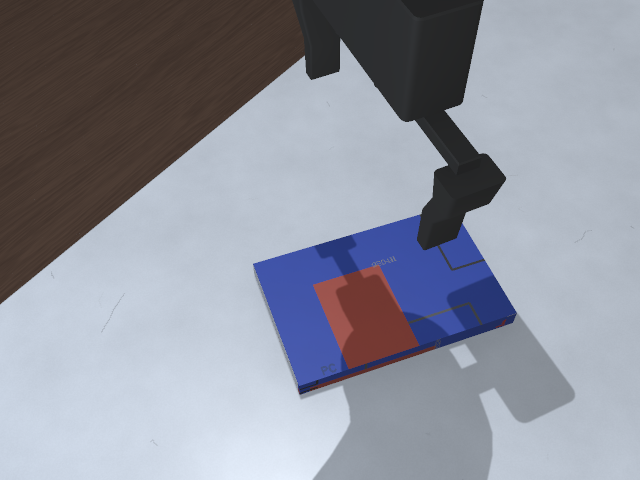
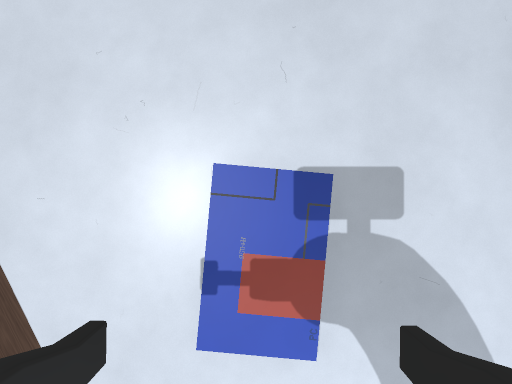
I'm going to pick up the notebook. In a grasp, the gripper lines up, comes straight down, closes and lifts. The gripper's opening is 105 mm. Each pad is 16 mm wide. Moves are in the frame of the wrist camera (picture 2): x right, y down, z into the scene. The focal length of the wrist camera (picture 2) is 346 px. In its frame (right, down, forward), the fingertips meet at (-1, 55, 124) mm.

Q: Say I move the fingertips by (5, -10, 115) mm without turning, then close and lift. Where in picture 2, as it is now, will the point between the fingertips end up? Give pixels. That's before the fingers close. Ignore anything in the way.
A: (262, 256)

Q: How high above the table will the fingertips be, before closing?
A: 7 mm

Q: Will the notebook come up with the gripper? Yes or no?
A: Yes
